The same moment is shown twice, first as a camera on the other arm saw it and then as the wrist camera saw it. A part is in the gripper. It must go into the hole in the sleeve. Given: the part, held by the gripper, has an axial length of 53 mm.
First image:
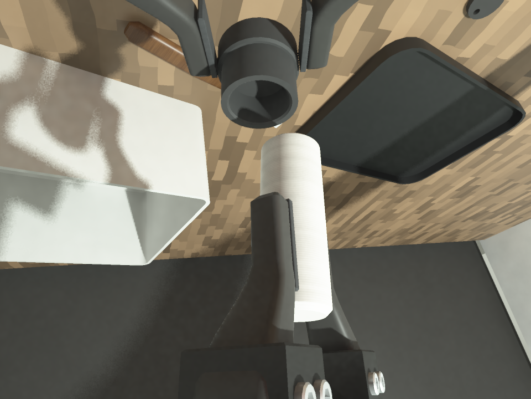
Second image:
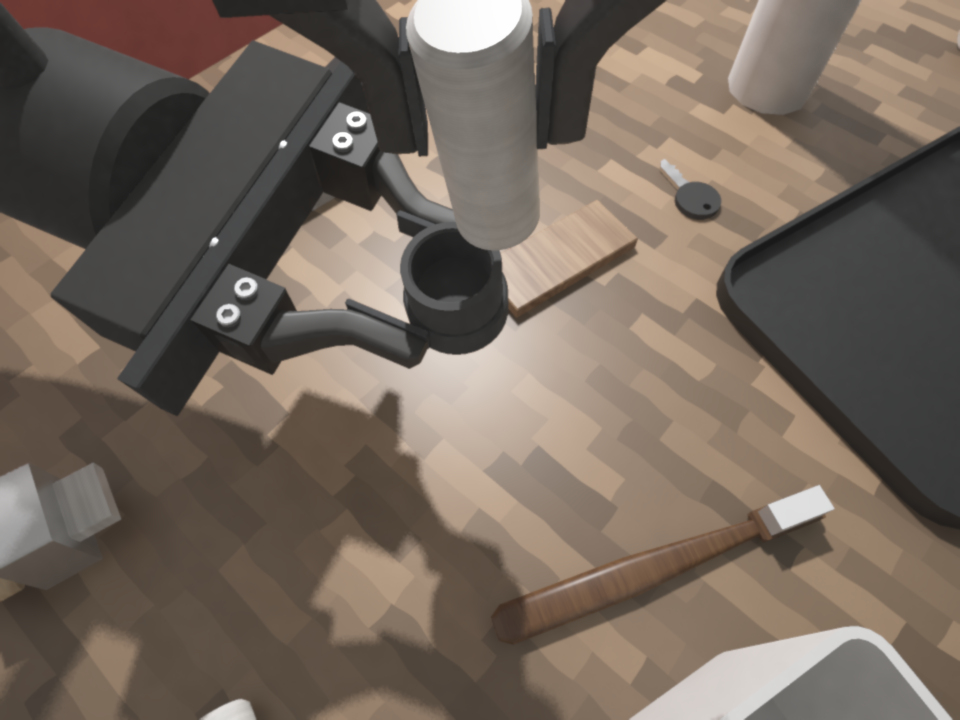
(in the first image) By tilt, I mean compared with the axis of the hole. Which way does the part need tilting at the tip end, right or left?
Left
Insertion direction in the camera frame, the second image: [0.04, 0.38, 0.92]
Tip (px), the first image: [290, 148]
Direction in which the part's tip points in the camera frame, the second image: [0.11, 0.36, 0.93]
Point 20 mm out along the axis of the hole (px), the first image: [261, 156]
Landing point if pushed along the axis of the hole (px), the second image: [498, 245]
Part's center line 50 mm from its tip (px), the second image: [470, 31]
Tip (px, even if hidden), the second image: [498, 217]
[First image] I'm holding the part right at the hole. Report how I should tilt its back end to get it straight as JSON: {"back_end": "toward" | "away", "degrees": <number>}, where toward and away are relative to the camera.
{"back_end": "away", "degrees": 3}
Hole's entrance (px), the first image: [259, 104]
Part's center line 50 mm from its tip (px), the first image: [294, 302]
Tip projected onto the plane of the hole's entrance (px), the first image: [287, 120]
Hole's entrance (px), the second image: [451, 264]
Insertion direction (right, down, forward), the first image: [-0.04, -0.90, 0.44]
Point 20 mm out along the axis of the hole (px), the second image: [443, 215]
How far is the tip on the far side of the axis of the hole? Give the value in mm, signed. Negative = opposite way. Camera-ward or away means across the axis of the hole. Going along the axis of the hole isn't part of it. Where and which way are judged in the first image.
+9.0
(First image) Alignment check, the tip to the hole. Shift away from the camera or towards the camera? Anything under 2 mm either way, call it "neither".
Towards
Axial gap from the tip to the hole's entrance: 11.7 mm
